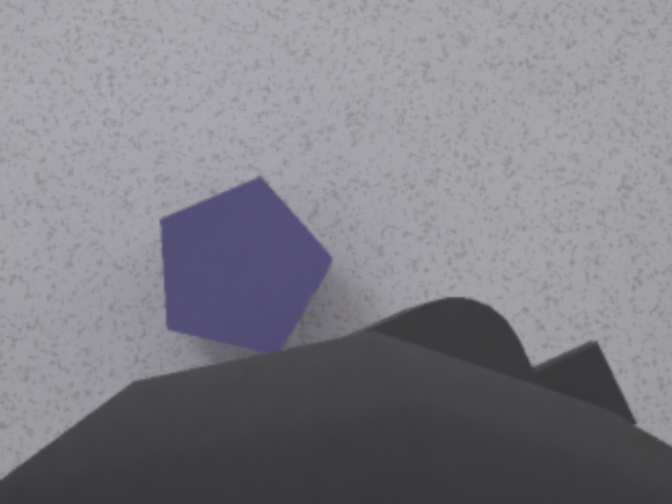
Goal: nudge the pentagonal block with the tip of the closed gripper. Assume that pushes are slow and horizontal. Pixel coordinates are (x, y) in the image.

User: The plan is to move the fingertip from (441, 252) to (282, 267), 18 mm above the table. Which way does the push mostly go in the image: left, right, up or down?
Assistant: left

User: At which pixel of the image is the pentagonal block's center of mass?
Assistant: (244, 271)

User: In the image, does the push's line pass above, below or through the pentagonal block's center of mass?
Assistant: Through it

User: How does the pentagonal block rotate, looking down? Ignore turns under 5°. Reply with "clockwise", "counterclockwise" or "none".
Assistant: none
